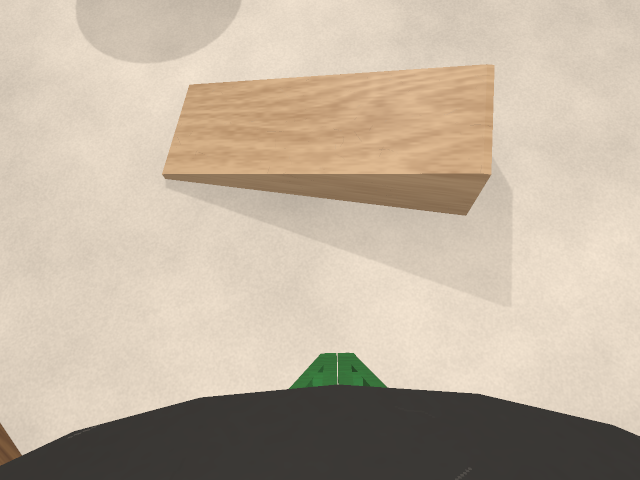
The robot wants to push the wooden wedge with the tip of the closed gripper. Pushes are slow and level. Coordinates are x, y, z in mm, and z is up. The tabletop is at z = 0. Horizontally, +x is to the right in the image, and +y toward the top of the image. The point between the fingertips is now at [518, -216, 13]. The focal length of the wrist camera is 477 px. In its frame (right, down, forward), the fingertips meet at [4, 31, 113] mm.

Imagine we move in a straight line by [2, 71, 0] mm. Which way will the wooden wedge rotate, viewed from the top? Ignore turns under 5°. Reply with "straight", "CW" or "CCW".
CW

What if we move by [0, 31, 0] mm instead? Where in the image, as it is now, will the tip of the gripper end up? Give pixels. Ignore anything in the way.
[335, 249]

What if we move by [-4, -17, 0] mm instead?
[319, 449]

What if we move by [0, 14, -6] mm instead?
[336, 317]

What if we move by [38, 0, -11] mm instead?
[488, 375]
